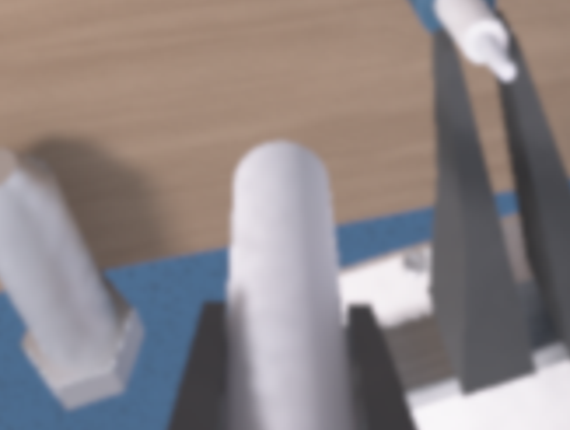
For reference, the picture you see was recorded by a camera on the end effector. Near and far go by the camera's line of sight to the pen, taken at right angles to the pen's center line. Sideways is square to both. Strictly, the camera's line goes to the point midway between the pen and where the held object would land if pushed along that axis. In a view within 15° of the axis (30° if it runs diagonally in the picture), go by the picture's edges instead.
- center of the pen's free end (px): (507, 72)
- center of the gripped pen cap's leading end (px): (281, 182)
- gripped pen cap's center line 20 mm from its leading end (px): (285, 304)
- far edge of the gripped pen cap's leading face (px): (298, 221)
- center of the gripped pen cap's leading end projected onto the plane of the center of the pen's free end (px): (279, 169)
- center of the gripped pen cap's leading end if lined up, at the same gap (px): (515, 83)

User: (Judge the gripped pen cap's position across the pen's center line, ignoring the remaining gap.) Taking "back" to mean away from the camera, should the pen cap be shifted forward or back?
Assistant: forward

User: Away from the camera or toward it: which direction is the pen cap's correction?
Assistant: Toward the camera.

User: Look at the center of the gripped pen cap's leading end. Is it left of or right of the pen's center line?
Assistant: left

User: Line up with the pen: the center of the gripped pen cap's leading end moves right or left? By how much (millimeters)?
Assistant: 30 mm right

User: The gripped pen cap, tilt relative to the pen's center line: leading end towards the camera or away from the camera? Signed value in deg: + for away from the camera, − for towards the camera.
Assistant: -0.6

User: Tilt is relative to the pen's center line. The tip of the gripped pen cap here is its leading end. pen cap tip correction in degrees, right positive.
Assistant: -3.8
